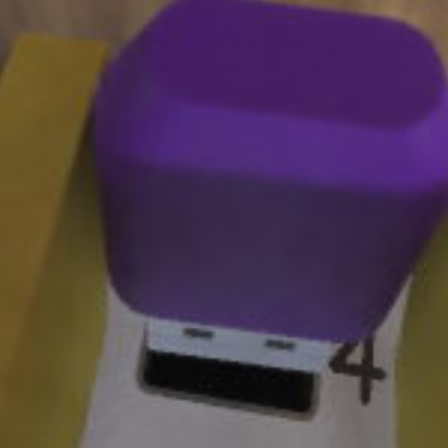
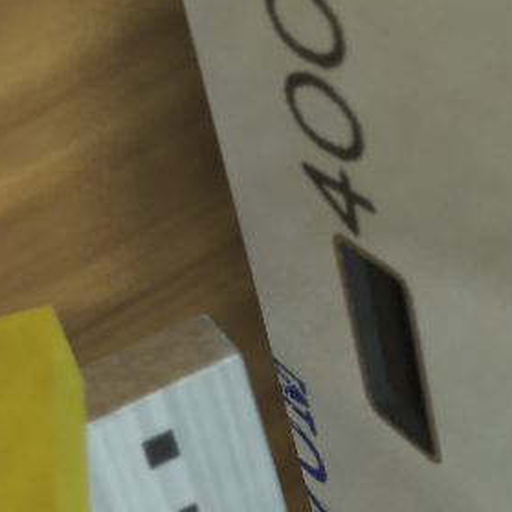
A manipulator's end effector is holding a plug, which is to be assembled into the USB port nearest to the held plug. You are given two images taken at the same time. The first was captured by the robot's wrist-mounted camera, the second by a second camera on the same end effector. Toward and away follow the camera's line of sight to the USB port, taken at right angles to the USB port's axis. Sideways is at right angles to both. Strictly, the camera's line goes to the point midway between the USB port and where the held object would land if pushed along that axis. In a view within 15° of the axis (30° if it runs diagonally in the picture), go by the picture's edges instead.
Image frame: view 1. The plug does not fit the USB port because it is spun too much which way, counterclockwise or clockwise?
counterclockwise
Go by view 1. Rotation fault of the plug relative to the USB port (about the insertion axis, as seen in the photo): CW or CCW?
CCW
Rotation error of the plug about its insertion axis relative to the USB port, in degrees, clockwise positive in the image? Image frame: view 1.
-1.8
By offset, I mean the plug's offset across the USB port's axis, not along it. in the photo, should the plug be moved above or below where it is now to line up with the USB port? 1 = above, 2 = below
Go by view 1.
2
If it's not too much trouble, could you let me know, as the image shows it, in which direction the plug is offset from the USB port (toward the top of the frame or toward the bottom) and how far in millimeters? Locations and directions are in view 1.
Toward the top of the frame, 0.7 mm
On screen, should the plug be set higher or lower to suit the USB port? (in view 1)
lower
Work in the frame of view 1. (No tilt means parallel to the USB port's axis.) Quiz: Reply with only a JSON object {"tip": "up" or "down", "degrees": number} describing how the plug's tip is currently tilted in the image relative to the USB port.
{"tip": "down", "degrees": 4.5}
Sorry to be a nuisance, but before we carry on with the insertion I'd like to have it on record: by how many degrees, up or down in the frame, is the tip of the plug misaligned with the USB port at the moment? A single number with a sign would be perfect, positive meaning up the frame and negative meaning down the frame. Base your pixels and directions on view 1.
-4.5°
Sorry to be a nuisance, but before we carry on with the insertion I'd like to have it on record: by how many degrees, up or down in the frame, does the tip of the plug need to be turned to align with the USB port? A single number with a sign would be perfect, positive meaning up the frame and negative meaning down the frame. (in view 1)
+4.5°
